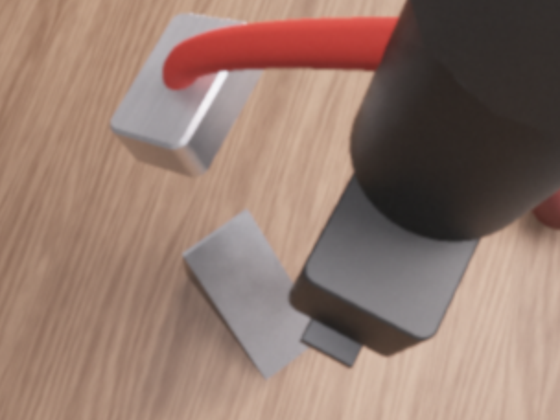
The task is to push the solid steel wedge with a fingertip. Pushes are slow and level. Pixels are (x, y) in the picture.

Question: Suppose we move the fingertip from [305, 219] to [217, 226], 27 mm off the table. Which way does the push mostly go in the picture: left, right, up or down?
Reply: left

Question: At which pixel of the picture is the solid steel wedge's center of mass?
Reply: [243, 283]

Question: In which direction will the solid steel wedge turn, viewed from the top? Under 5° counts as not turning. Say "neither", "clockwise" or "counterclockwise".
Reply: counterclockwise
